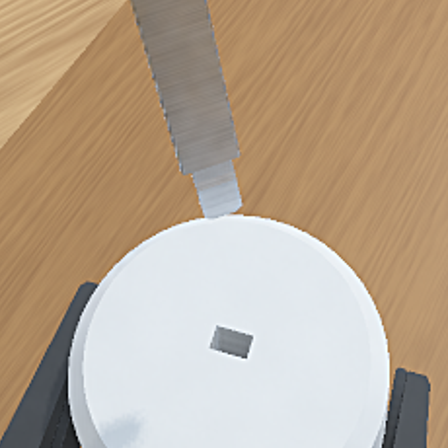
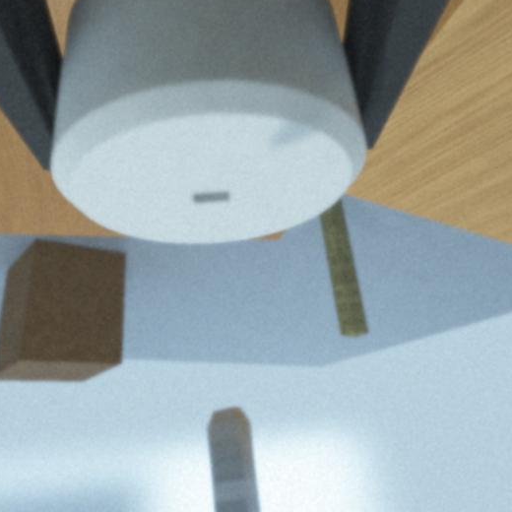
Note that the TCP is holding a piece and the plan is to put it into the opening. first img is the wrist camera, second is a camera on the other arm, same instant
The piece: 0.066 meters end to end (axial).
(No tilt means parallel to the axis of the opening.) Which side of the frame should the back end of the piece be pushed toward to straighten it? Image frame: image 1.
Right
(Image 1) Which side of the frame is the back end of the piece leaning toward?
Left
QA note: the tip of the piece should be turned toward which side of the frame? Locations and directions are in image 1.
Left
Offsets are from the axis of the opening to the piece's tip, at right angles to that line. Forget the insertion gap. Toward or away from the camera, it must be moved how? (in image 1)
Toward the camera
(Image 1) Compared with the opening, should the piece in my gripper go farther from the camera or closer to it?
It should go closer to the camera.
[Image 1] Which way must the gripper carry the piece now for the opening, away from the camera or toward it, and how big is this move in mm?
Toward the camera, 3.4 mm.
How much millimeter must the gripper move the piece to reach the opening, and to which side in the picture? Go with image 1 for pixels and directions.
1.4 mm to the left
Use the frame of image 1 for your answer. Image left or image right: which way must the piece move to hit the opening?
Image left
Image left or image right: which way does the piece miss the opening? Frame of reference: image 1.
Image right
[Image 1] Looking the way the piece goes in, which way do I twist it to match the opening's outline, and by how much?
Clockwise, 34°
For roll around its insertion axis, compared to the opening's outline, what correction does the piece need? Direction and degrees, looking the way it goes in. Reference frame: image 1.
Clockwise 34°
